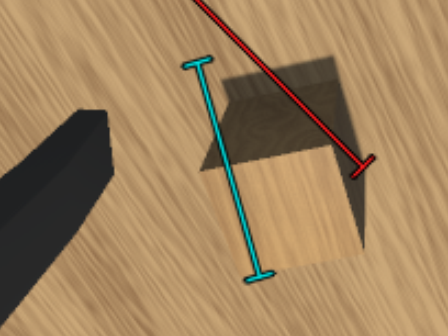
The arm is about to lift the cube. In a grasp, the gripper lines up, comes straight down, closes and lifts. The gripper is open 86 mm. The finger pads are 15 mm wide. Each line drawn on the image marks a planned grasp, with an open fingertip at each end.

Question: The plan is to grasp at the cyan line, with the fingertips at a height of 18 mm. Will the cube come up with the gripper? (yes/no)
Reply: yes
